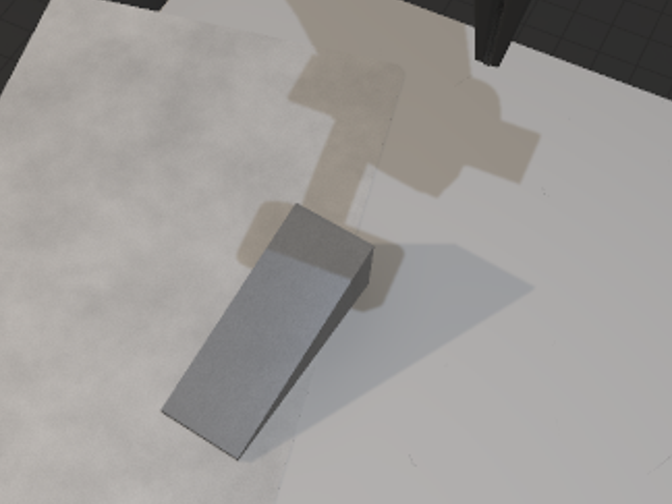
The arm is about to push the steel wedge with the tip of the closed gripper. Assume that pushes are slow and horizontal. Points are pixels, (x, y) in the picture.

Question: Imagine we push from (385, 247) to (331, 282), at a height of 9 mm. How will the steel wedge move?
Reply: It slides along with almost no turn.
